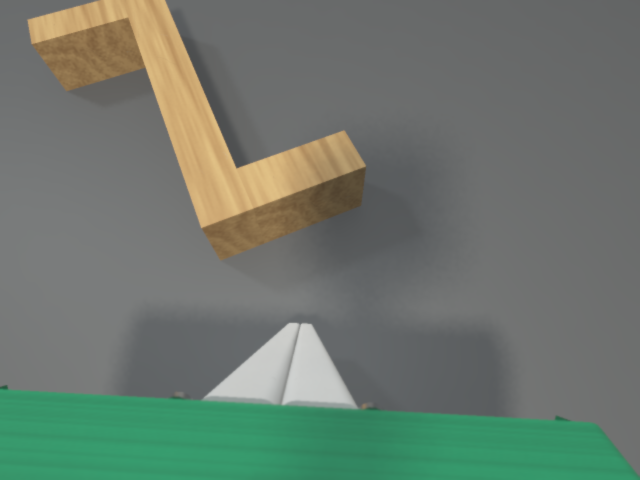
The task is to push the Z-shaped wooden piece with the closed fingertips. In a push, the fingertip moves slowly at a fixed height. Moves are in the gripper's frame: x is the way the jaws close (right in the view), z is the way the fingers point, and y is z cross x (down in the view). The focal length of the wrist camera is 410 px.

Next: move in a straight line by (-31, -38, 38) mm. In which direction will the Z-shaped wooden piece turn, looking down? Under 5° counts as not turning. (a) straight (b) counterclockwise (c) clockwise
a
